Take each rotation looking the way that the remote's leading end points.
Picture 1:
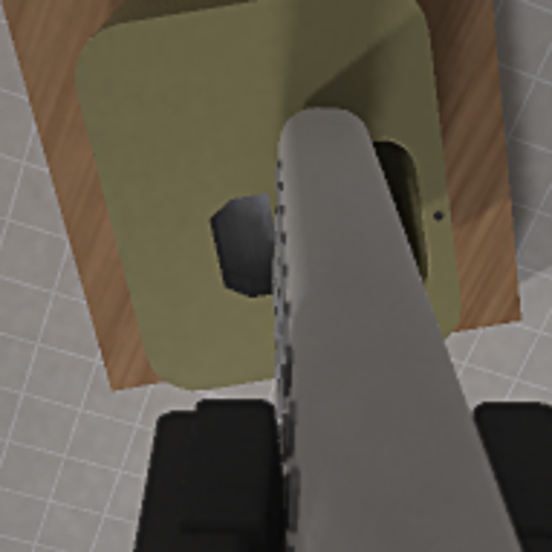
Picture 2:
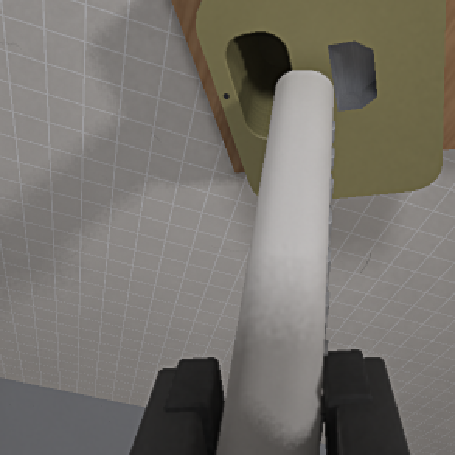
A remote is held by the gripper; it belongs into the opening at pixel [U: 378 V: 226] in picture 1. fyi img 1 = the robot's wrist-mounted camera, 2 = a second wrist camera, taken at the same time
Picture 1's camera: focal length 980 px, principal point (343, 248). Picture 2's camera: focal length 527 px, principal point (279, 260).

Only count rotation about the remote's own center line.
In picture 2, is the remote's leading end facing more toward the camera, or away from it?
away
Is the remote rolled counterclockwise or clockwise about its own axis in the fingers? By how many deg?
clockwise, 4°
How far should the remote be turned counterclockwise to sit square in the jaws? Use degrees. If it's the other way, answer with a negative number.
4
